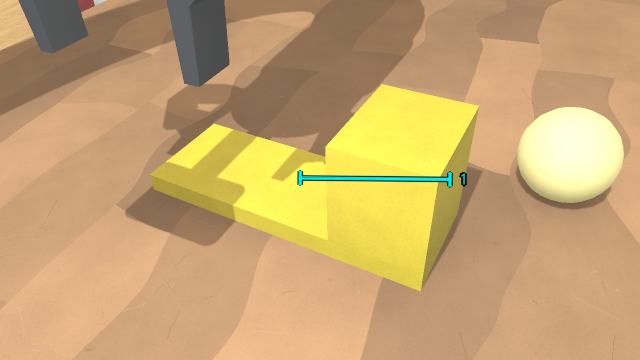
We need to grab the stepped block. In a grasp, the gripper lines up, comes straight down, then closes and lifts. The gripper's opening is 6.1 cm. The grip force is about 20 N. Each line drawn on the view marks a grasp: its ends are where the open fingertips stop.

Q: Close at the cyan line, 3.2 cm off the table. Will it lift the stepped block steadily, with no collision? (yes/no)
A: no

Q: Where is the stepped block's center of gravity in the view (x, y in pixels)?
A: (356, 183)
